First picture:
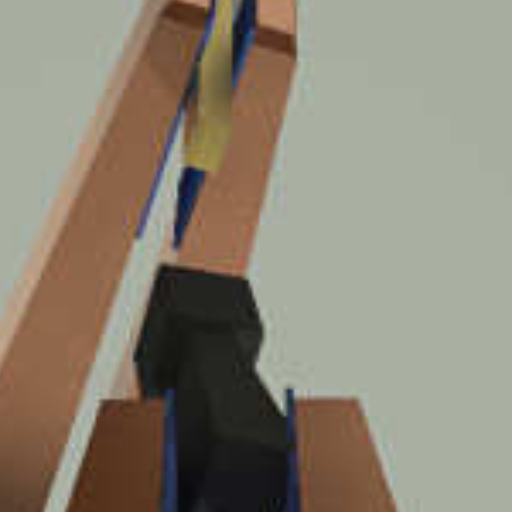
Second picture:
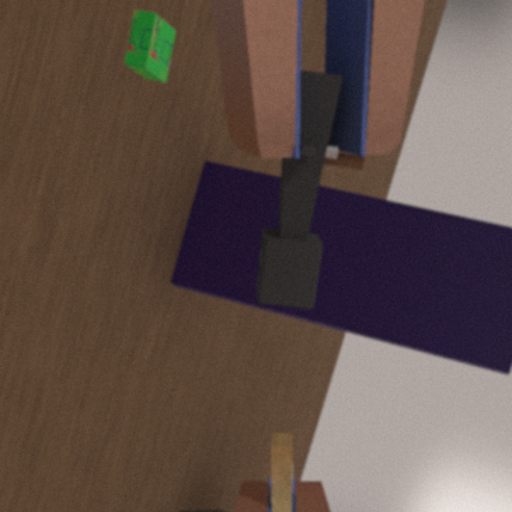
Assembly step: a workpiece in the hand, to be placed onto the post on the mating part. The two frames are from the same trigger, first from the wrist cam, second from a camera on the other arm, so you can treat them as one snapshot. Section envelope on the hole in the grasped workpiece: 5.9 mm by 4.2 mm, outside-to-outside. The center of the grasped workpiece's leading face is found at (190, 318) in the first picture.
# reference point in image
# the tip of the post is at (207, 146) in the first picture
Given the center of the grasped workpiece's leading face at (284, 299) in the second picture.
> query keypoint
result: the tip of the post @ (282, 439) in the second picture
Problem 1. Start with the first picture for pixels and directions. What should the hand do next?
Swing the workpiece's tail end 8° to the left, pivoting on its leading end. Roll it 4° clockwise, as seen from its tail end. Shift the workpiece 1.3 mm to the right and 5.2 mm nearer to the camera. Then push it straight on.

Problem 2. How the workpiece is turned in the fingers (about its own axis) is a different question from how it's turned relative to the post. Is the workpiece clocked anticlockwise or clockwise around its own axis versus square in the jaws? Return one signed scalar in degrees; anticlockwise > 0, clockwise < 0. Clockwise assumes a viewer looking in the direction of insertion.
-16
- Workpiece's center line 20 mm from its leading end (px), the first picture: (218, 433)
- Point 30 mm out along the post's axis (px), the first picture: (205, 284)
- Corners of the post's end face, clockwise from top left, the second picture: (272, 433), (292, 433), (292, 445), (271, 445)
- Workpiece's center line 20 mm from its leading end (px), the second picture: (301, 165)
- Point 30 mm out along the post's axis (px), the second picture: (282, 272)
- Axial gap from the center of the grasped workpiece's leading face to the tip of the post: 27.1 mm
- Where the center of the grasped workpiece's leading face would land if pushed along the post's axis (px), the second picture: (283, 452)
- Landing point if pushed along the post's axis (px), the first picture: (194, 191)
